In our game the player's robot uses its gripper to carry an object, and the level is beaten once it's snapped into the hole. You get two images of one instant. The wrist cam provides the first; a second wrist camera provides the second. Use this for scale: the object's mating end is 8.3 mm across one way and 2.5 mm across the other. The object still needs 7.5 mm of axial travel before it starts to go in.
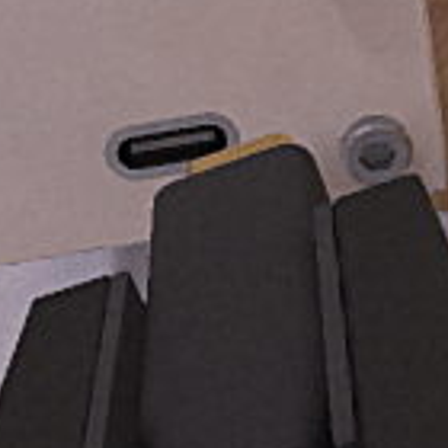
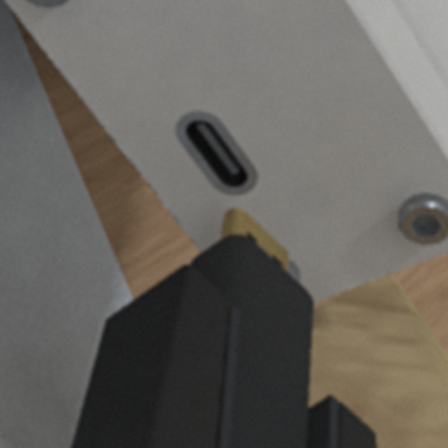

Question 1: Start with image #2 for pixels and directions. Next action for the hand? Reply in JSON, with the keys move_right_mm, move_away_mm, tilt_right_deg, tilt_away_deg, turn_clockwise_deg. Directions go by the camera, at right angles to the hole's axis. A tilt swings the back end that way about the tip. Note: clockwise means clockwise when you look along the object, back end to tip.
{"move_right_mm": -5.2, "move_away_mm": -2.9, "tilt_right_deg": -3, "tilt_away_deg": 2, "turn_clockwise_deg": 10}
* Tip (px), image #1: x=240, y=159
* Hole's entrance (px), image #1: x=172, y=146
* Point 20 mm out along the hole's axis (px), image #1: x=170, y=290
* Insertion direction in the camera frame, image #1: [-0.04, -0.50, 0.86]
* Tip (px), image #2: x=256, y=235
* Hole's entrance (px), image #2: x=217, y=153
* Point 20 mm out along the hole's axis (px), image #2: x=188, y=288
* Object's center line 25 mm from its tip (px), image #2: x=240, y=414
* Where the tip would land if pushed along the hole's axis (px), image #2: x=265, y=187
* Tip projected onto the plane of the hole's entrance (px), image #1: x=237, y=111

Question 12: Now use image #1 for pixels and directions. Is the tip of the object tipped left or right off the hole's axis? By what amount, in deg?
Right, 1 deg
